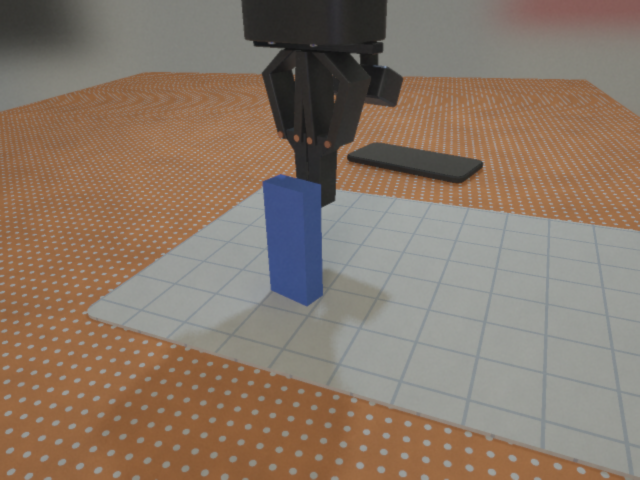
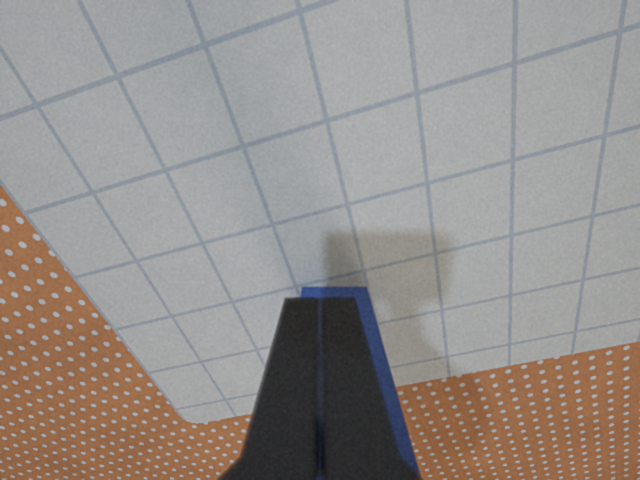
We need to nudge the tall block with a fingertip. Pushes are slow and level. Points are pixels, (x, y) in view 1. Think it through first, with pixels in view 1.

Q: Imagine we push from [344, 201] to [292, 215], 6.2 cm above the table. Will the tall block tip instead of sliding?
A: Center of mass: [294, 241]
The push is 6.2 cm up, and the edge of the base is 1.0 cm past the center of mass.
Tipping takes table friction over about 0.2, and most tables have more.
Answer: Yes.
